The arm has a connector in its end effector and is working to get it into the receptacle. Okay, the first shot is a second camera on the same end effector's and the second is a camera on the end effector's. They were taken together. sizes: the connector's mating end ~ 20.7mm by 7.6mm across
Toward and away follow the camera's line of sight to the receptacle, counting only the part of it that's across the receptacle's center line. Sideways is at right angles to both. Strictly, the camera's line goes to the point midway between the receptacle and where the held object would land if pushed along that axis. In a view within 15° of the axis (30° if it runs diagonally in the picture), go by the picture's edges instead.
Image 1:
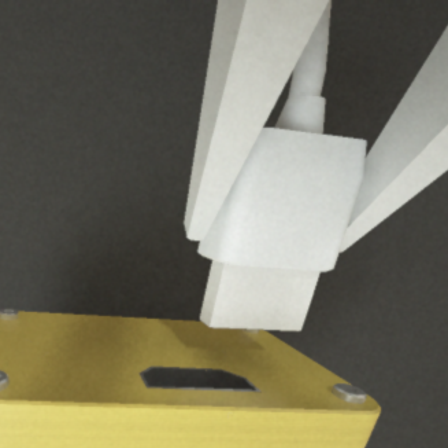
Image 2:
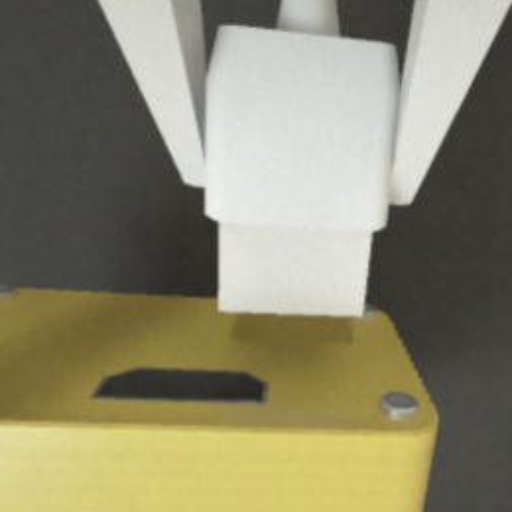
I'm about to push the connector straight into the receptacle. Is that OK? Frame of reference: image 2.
No. Twist the connector 2° clockwise, as seen from its rear end. Move the connector 14.4 mm to the left and 9.0 mm toward the viewer. Then guide it straight in.
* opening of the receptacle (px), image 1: [195, 378]
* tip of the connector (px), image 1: [245, 323]
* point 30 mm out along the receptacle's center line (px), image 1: [232, 218]
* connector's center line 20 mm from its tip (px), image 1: [271, 228]
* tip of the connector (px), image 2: [290, 305]
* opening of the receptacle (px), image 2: [186, 384]
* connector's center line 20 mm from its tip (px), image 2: [299, 169]
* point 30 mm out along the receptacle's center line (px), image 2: [183, 156]
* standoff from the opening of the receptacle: 8.6 mm
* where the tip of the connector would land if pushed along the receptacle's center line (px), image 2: [287, 357]
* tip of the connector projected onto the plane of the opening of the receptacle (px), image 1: [236, 359]
